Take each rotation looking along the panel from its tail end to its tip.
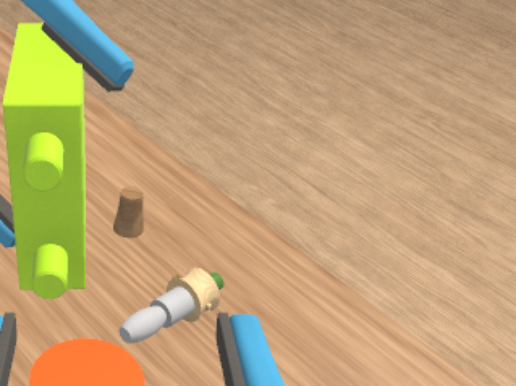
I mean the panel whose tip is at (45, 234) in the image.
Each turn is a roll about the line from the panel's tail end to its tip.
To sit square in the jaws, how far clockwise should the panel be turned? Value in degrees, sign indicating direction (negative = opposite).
-31.6

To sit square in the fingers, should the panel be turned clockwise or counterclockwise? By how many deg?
31.6 deg counterclockwise
